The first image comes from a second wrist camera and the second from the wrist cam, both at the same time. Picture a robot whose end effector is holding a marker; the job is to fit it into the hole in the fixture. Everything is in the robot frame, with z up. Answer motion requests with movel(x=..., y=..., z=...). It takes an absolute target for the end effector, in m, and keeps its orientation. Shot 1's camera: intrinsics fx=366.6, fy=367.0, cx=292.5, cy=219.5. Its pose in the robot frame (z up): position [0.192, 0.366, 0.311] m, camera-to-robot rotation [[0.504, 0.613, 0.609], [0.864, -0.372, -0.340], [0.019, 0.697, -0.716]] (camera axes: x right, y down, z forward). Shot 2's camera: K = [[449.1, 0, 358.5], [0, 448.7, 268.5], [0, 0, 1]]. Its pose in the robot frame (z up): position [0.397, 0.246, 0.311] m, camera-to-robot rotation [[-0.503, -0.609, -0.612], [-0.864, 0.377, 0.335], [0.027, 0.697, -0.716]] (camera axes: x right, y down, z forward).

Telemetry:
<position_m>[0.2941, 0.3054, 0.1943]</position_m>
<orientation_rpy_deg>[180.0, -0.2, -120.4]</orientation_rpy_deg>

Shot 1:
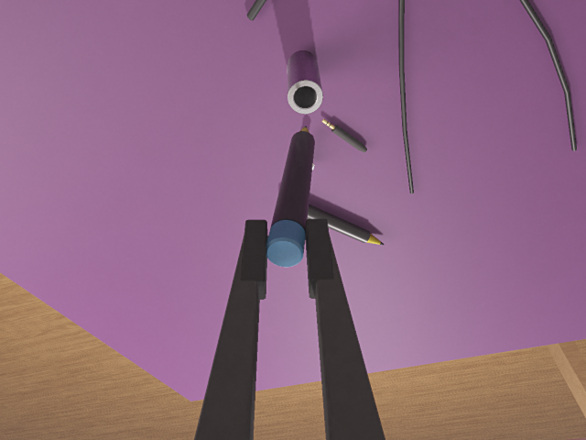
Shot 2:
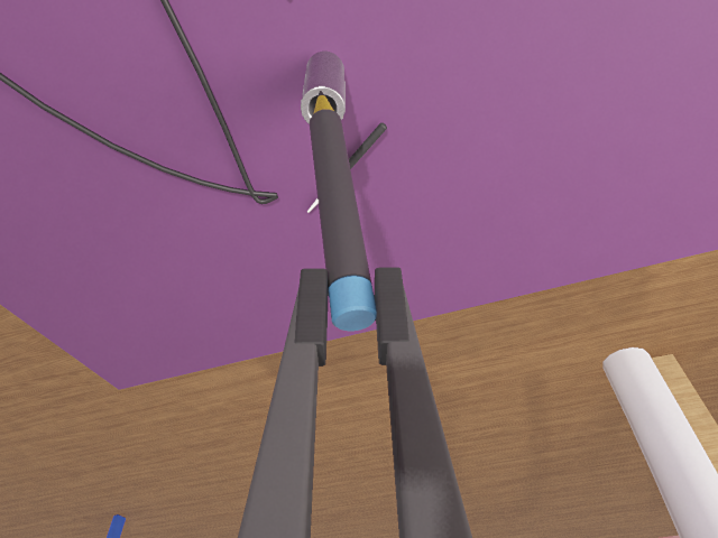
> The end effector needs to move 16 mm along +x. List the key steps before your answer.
Now at [0.2941, 0.3054, 0.1943]
Move by [0.0160, 0.0000, 0.0000]
x: 0.2941 + 0.0160 = 0.3101
y: 0.3054 + 0.0000 = 0.3054
z: 0.1943 + 0.0000 = 0.1943
Answer: movel(x=0.3101, y=0.3054, z=0.1943)
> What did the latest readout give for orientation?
[180.0, -0.2, -120.4]
